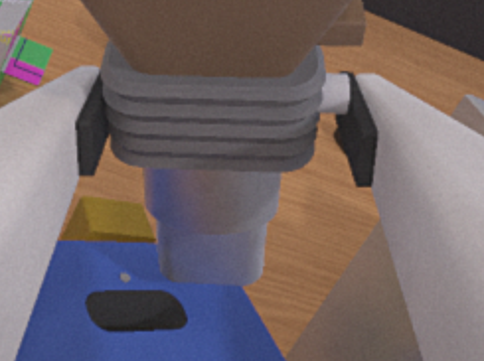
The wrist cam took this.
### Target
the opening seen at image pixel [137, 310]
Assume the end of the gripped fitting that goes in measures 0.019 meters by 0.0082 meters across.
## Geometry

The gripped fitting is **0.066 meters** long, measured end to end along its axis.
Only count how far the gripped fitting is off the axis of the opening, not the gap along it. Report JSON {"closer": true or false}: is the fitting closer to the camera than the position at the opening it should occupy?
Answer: {"closer": false}

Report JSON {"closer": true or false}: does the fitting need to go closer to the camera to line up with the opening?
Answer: {"closer": true}

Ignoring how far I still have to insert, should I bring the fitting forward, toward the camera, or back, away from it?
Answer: I should bring it forward.

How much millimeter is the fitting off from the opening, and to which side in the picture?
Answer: 7.3 mm to the right

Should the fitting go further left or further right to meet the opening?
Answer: left

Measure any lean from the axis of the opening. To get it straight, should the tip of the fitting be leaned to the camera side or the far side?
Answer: Lean it 26° to the camera side.

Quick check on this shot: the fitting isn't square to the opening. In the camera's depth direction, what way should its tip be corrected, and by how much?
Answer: Toward the camera, 26°

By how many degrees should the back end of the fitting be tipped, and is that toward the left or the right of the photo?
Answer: 17°, toward the right.

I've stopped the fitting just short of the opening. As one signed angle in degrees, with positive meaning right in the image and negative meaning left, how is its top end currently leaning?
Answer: -17°

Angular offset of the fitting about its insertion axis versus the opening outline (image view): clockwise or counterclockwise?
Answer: clockwise
